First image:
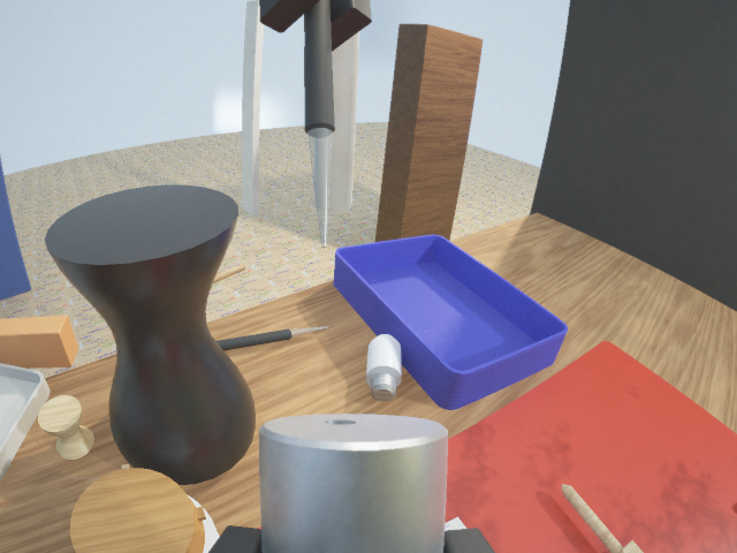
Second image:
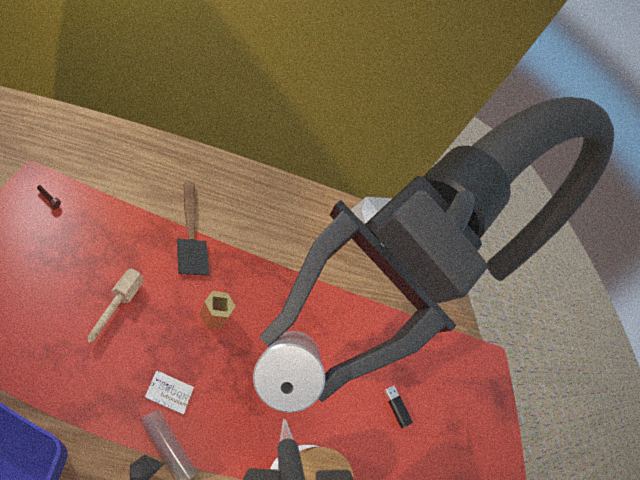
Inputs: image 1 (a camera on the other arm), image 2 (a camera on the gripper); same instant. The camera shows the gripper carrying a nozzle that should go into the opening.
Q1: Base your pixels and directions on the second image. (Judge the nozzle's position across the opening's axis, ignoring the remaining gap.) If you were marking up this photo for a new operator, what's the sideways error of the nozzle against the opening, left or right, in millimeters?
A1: Right, 1.9 mm
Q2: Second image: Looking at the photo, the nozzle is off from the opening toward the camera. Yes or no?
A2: No
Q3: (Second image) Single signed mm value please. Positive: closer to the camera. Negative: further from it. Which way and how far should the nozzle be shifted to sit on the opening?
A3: 4.6
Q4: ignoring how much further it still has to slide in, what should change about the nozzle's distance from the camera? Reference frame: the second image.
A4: make it closer
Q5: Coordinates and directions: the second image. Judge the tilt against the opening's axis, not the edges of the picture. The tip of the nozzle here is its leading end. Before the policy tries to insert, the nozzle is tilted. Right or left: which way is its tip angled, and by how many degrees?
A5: Left, 6 degrees
